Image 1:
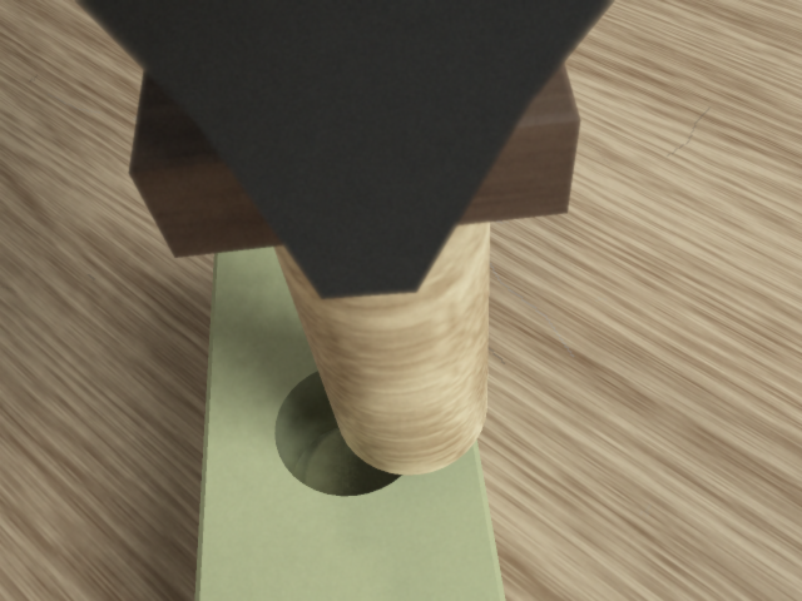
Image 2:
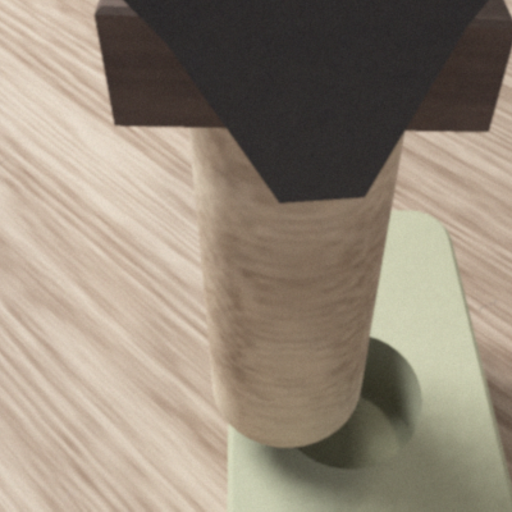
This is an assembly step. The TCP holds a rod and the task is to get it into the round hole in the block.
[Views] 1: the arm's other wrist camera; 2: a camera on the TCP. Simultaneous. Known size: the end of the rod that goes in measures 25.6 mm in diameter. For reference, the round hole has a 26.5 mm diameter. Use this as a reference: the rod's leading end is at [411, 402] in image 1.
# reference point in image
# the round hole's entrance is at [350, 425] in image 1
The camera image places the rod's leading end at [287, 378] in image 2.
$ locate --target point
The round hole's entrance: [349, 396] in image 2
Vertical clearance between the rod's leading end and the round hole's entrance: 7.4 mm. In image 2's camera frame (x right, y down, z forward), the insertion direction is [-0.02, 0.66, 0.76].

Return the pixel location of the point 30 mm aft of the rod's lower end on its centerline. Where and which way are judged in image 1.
[395, 307]
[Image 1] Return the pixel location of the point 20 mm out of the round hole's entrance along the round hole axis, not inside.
[341, 363]
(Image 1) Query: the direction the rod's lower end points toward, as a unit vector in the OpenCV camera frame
[0.08, 0.54, 0.84]
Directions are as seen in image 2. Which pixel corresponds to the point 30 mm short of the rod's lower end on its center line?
[292, 264]
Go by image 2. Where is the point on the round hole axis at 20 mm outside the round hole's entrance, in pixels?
[351, 340]
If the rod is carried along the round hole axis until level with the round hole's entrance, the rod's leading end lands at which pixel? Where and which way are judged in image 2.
[289, 397]
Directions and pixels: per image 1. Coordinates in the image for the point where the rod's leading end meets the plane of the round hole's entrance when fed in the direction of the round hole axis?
[411, 423]
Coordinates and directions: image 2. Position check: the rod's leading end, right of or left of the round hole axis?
left
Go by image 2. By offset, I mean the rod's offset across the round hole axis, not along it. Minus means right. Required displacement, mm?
-10.8 mm
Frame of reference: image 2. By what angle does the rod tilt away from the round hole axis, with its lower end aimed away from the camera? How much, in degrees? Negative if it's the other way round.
-5
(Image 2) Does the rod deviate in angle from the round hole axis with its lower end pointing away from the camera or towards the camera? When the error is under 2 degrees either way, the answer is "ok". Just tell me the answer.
towards
